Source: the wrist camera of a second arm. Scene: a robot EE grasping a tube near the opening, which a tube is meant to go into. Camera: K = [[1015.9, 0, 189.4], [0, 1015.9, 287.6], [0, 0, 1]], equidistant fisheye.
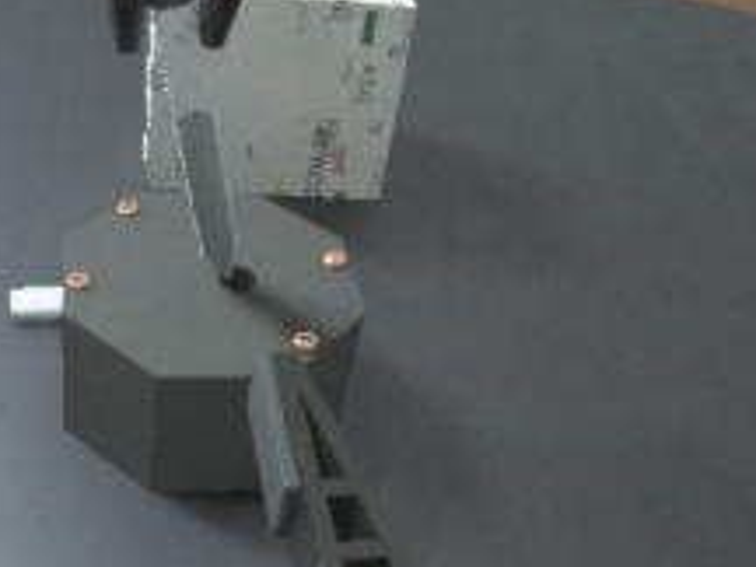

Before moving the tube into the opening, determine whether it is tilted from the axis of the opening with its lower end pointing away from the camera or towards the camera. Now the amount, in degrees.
Away, 9.0 degrees
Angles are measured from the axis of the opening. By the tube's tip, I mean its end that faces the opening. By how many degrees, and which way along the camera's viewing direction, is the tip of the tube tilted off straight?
9.0° away from the camera
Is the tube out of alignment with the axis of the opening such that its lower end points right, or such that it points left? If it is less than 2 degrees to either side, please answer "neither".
Right
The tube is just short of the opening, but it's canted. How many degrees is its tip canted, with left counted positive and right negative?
-11.8°
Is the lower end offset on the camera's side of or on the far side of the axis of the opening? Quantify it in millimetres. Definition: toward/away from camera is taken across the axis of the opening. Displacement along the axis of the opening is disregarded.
Camera's side, 2 mm
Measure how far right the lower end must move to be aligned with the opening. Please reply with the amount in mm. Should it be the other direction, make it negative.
4
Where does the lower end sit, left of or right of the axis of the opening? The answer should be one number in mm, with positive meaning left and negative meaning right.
4
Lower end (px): (223, 275)
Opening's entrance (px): (239, 277)
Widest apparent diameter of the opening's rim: 41 px
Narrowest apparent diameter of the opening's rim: 25 px
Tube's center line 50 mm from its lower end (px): (197, 136)
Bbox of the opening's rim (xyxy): [218, 265, 259, 290]
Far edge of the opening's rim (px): (240, 265)
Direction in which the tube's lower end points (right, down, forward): [0.15, 0.68, 0.72]
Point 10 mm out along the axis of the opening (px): (242, 249)
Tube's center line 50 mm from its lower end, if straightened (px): (241, 120)
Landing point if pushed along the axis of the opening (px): (223, 280)
